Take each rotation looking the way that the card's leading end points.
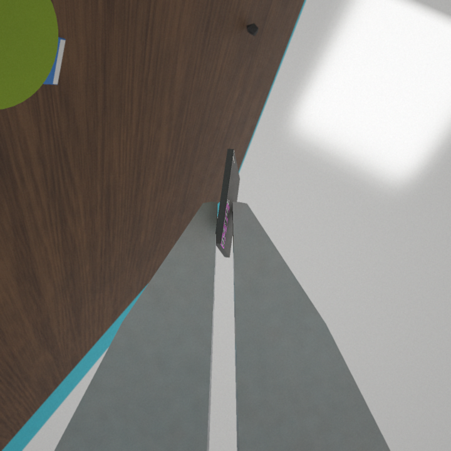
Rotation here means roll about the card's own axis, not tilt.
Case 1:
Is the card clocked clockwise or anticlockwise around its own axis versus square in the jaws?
Anticlockwise
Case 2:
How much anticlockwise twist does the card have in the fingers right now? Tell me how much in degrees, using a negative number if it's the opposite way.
7
